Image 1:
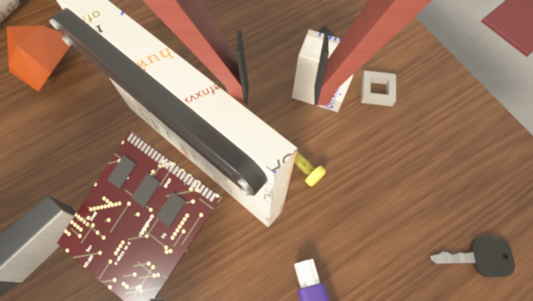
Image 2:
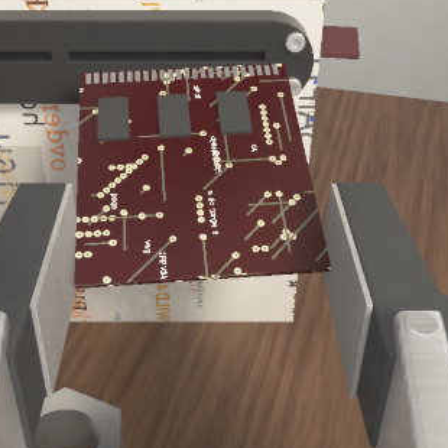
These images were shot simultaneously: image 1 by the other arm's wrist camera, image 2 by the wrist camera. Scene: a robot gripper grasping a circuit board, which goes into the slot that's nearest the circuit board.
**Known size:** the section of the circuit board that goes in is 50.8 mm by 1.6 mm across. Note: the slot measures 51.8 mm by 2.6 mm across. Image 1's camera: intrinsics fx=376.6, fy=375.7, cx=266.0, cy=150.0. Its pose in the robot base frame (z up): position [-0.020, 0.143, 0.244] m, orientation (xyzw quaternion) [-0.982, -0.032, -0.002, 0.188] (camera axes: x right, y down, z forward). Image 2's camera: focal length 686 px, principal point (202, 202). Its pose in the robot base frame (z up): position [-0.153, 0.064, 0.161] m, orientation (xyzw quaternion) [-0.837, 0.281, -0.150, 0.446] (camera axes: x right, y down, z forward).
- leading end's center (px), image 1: (174, 162)
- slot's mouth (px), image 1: (187, 137)
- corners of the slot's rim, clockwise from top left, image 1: (146, 101), (231, 172), (231, 174), (148, 104)
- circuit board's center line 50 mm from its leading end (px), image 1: (110, 260)
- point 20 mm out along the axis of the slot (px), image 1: (154, 169)
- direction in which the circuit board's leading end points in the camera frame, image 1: [0.55, -0.83, -0.03]
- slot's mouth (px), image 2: (166, 57)
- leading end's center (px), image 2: (183, 70)
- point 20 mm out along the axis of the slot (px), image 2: (163, 88)
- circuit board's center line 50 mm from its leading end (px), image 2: (200, 238)
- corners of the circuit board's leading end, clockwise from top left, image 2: (82, 72), (282, 63), (281, 67), (83, 77)
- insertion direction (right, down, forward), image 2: [0.00, -0.56, 0.83]
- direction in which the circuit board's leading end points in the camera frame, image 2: [-0.09, -0.80, 0.59]
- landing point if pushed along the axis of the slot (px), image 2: (184, 51)
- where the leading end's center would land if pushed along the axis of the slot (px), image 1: (195, 142)

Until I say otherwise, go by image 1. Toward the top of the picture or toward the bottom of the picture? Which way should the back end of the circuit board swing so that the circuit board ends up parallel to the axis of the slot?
up

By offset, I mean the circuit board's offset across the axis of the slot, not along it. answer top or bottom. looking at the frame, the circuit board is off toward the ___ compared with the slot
bottom

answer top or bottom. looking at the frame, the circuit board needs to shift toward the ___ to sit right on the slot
top

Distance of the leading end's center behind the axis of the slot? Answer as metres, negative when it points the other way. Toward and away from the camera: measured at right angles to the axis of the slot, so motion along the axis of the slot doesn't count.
-0.0033

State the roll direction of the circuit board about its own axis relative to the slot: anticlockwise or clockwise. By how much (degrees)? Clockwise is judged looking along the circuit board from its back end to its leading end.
0°

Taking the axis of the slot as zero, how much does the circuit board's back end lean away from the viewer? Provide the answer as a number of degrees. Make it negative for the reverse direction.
+17

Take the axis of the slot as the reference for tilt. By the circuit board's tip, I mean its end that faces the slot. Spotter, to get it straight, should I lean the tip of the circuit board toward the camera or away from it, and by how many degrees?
Away from the camera, 17°

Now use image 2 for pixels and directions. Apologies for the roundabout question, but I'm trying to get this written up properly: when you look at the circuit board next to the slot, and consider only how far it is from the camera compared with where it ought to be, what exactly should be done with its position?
Move it farther from the camera
